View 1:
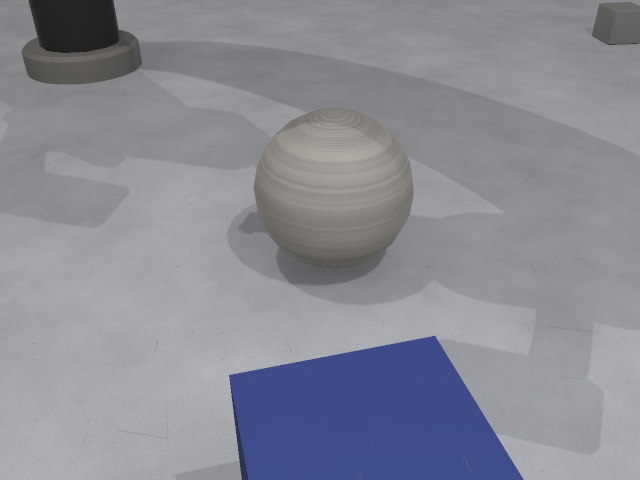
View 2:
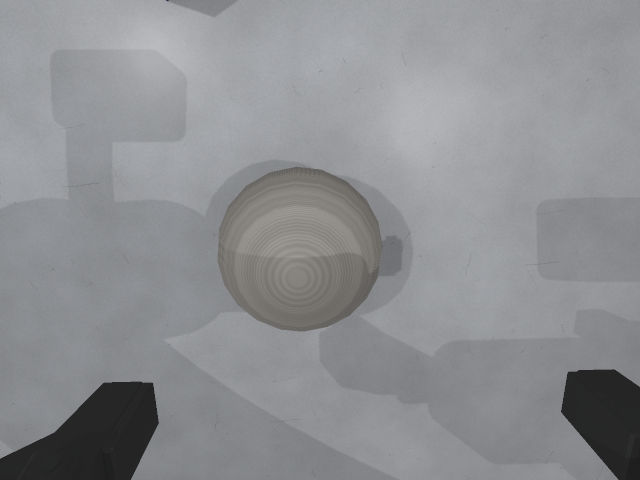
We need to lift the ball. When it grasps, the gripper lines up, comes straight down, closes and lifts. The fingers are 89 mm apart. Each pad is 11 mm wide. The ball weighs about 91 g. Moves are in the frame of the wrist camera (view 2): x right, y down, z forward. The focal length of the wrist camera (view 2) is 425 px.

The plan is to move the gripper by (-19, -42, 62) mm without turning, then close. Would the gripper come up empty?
Yes

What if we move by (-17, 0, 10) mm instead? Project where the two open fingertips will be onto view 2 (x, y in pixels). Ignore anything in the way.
(101, 386) and (469, 376)

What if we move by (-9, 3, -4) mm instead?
(105, 421) and (529, 409)

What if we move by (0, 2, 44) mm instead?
(210, 355) and (485, 348)
